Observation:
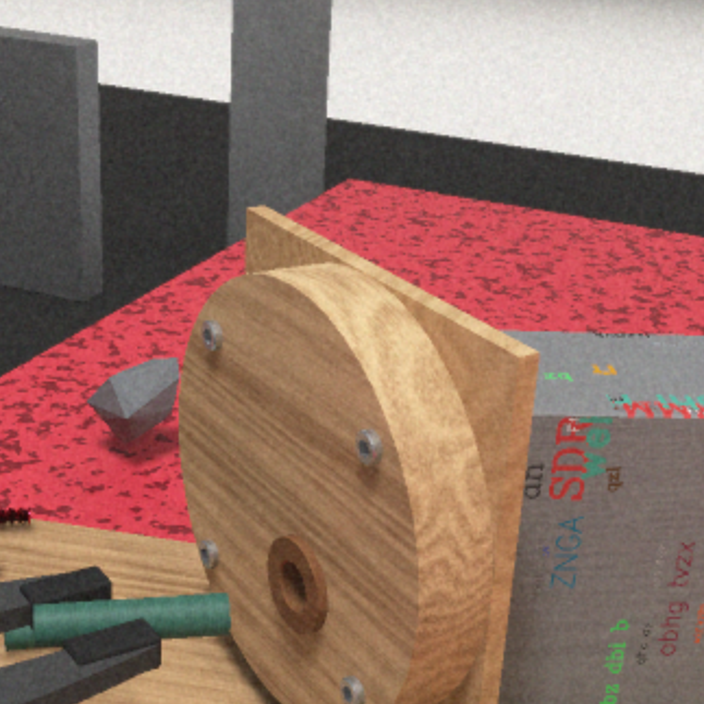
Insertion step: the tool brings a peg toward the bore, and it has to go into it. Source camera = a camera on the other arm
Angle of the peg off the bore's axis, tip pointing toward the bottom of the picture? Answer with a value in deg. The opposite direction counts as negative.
12

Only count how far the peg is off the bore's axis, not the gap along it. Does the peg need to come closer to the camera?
No.

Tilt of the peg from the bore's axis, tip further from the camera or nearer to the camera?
nearer

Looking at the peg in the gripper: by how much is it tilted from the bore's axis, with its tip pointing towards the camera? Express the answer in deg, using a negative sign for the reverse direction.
17
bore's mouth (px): (292,585)
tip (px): (227,613)
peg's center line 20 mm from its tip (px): (127,620)
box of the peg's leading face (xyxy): [225, 592, 230, 635]
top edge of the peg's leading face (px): (226,592)
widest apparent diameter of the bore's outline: 49 px
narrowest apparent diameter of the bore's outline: 22 px
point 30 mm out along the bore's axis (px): (164,622)
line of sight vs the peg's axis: 83°
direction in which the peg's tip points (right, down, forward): [0.98, -0.04, 0.21]
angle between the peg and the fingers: 21°
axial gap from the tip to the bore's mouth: 19.2 mm
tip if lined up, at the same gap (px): (212,608)
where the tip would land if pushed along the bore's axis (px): (308,590)
